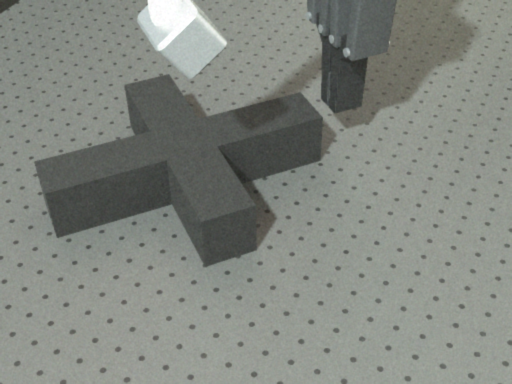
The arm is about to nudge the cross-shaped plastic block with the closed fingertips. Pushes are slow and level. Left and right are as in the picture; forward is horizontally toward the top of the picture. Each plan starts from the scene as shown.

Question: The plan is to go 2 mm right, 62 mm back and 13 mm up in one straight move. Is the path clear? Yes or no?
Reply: Yes

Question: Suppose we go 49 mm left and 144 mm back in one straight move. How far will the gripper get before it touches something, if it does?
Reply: About 16 mm

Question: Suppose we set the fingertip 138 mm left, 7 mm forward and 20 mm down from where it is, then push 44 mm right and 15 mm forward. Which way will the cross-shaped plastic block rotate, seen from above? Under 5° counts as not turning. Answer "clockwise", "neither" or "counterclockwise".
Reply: clockwise

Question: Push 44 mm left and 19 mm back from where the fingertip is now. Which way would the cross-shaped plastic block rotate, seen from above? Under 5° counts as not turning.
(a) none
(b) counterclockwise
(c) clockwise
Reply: a

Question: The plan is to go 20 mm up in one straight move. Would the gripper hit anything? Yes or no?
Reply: No

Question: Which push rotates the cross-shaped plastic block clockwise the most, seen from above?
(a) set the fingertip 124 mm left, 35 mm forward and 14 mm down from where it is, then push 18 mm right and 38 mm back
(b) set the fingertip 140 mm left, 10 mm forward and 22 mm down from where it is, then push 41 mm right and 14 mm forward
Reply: (b)
